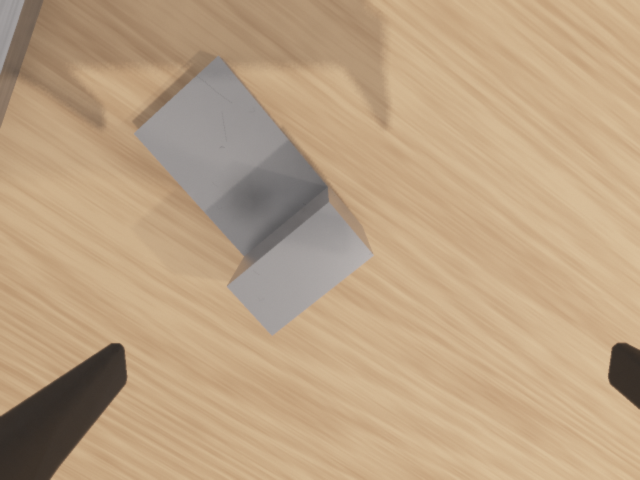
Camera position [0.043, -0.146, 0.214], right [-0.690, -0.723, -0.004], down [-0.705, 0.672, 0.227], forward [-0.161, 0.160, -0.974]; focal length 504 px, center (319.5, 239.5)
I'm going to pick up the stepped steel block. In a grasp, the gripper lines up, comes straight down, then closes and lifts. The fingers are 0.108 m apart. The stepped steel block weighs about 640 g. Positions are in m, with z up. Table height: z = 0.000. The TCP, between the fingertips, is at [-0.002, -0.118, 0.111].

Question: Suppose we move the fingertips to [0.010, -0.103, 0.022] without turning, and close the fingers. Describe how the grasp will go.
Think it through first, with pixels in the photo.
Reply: Open fingertips: [163, 261] and [437, 261]
Their height above the table: 0.022 m
Way in: clear.
The fingers overlap it by 0.027 m from their tips.
Width at the pads: 0.044 m
Once gripped, the pads press on it about 15° from head-on.
Weight: about 640 g
Center of mass: [277, 219], 0.017 m horizontally from the middle of where it's gripped
That's more twist than the pads can resist.
Answer: It swings in the fingers, since they grip too far from its center of mass.

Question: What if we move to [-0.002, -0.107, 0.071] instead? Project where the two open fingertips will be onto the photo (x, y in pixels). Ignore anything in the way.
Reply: [151, 325] and [508, 324]

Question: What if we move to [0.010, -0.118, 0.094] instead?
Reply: [115, 301] and [545, 301]

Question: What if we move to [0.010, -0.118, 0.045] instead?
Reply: [171, 251] and [483, 251]
